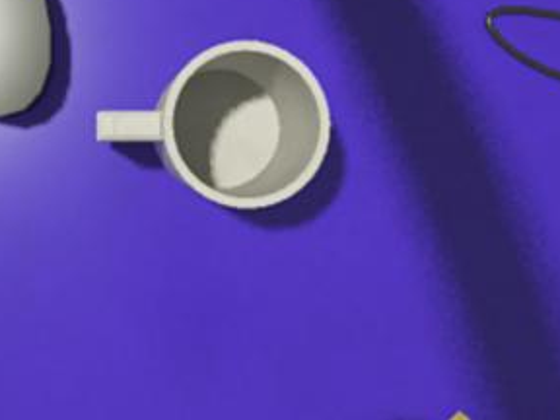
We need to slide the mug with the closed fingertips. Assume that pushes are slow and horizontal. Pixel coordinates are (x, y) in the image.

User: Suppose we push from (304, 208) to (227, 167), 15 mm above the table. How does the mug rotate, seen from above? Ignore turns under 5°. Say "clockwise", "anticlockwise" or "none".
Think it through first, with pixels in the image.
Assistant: In the image, it goes mostly left.
The center of mass is at (215, 126). Projected to the push's height, it's at (208, 128).
The push's line passes below the center of mass.
Pushing left, below the center of mass, turns it clockwise.
Answer: clockwise
